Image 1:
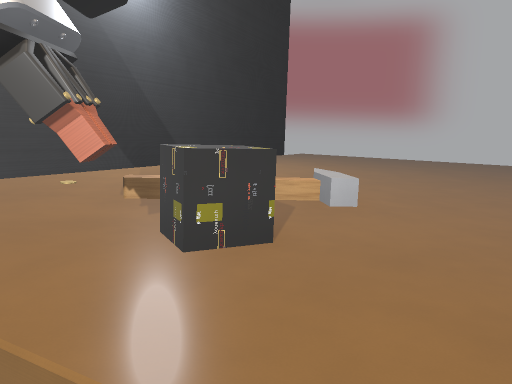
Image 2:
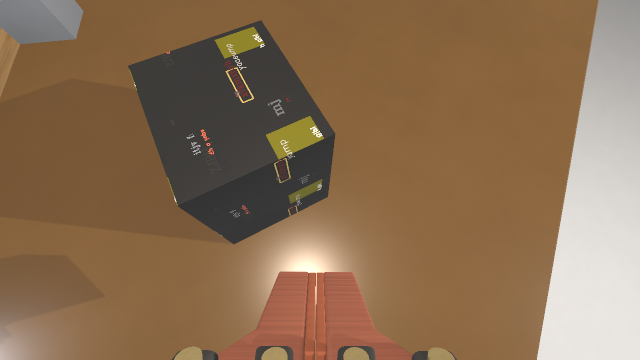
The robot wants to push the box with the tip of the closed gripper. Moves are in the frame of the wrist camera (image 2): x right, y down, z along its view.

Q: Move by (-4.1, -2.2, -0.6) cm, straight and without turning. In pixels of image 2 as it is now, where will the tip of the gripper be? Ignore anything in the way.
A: (171, 231)

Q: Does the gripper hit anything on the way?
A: No
